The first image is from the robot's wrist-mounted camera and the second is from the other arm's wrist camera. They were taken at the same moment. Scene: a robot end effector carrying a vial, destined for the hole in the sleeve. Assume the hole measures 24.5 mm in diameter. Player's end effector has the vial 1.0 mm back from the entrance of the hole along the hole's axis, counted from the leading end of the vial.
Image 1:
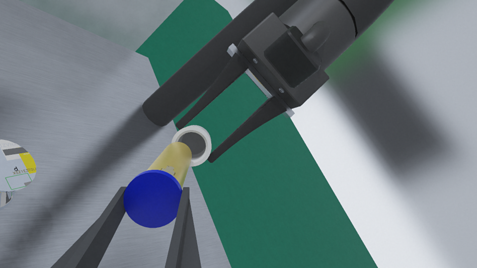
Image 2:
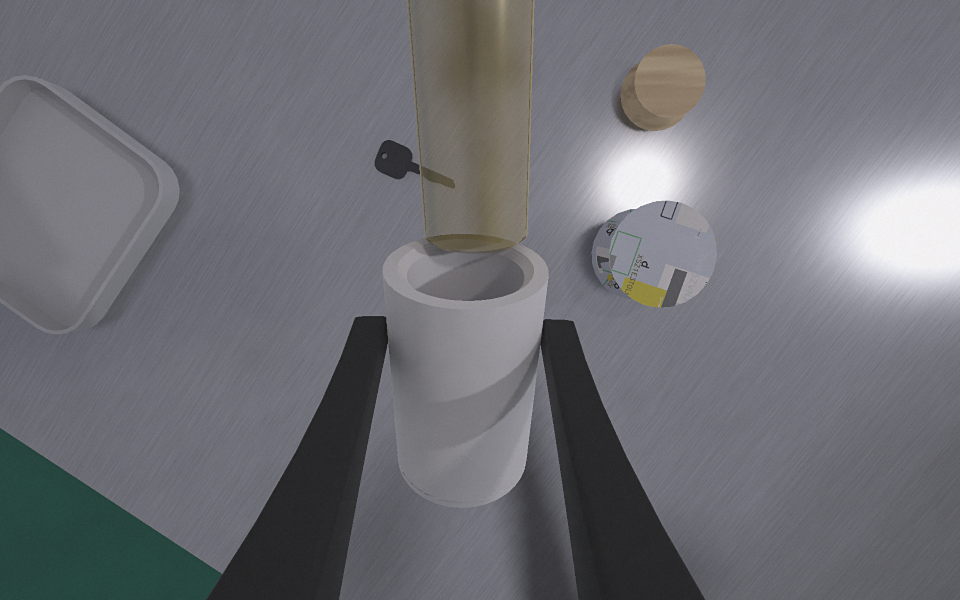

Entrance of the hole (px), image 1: (191, 146)
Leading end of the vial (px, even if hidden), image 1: (177, 155)
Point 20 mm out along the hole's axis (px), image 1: (189, 148)
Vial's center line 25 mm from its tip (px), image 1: (174, 161)
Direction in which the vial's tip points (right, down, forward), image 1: [-0.08, -0.12, 0.99]
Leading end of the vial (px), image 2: (476, 236)
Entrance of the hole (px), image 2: (466, 266)
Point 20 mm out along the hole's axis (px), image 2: (468, 169)
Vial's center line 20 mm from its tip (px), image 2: (474, 146)
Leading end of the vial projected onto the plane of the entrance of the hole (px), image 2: (476, 240)
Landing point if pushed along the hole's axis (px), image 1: (177, 155)
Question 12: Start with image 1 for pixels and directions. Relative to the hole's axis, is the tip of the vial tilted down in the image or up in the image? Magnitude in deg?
4° up
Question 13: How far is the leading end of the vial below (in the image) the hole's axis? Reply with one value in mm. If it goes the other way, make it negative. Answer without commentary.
+7.3
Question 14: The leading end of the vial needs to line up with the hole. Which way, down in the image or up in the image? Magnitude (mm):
7.3 mm up
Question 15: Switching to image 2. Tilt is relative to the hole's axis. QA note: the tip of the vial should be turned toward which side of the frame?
Left
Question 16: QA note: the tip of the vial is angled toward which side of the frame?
Right
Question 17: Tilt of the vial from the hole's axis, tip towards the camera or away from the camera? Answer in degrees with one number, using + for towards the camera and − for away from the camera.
+3
